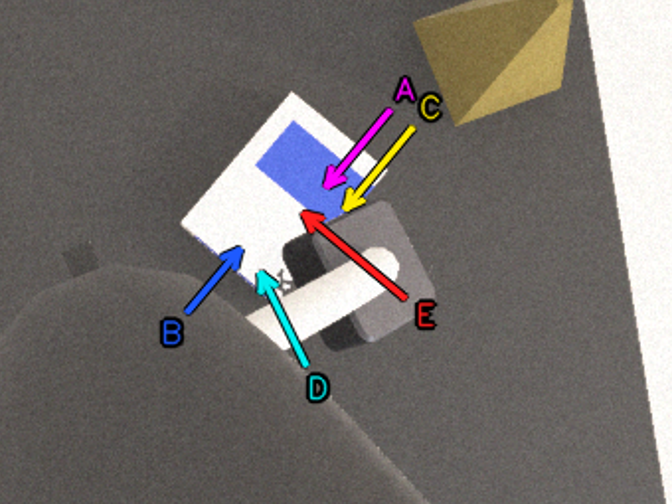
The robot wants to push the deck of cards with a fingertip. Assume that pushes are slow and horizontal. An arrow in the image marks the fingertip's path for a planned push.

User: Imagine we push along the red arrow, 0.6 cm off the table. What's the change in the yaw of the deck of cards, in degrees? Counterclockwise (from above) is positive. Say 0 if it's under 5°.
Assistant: 0
